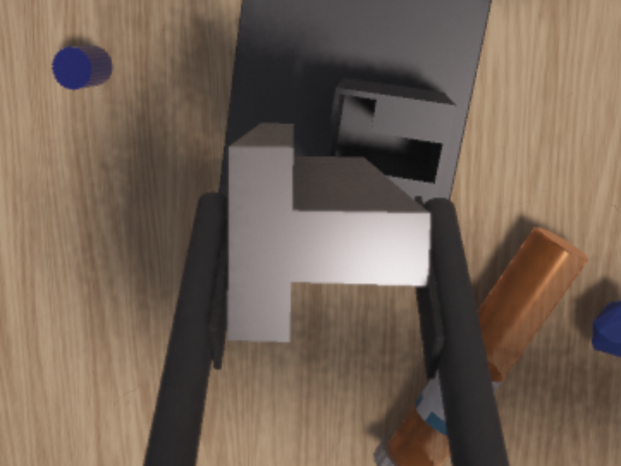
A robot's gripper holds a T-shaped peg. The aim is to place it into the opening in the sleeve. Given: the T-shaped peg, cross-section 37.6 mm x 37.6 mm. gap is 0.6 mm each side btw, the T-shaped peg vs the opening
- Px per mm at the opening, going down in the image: 2.7
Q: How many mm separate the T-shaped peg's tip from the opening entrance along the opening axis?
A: Unclear from nearly end-on: roughly 0 to 13 mm. A side view would help.
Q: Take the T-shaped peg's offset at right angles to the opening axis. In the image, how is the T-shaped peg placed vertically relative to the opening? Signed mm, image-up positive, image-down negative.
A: -8 mm
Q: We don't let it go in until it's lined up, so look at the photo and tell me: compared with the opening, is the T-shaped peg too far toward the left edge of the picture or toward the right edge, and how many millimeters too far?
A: Toward the left edge, 26 mm
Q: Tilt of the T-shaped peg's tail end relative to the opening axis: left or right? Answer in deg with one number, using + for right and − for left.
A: 7
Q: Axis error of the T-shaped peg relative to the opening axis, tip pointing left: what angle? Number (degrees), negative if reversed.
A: 7
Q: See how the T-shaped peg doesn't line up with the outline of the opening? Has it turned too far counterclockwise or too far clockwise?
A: counterclockwise
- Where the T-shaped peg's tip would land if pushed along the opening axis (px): [312, 172]
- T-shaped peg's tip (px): [311, 175]
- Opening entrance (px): [384, 155]
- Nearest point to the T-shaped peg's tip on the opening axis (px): [384, 157]
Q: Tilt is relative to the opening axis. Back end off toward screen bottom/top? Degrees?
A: Toward screen top, 6°
